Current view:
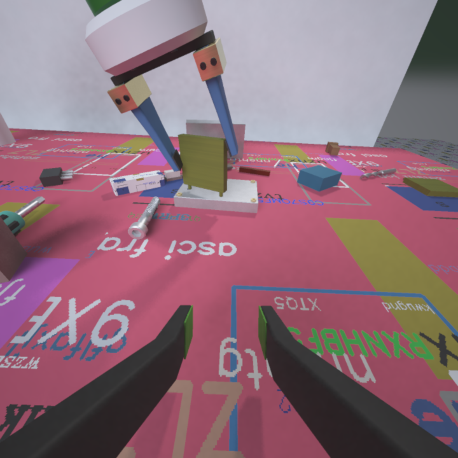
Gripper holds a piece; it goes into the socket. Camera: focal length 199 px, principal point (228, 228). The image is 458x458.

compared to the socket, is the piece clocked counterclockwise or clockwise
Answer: clockwise

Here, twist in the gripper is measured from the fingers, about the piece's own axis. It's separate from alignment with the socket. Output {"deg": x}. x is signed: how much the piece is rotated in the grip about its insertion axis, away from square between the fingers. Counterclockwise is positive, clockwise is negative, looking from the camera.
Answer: {"deg": -20}

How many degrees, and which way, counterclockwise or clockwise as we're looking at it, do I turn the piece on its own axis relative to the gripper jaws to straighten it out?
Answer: 20 degrees counterclockwise

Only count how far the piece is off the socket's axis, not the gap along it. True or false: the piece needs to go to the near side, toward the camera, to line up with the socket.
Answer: False

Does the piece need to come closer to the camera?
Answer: No.
